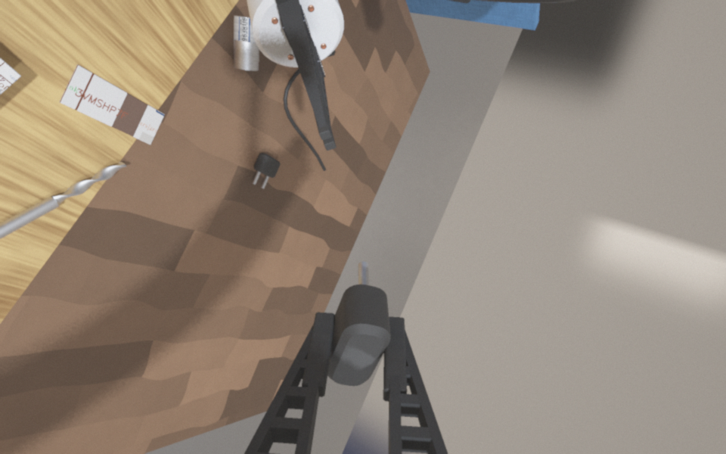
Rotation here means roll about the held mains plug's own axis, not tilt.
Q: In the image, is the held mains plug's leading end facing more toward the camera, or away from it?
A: away
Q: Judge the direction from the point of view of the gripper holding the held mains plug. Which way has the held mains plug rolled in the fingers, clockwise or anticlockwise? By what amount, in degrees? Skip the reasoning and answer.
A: 15.7° clockwise
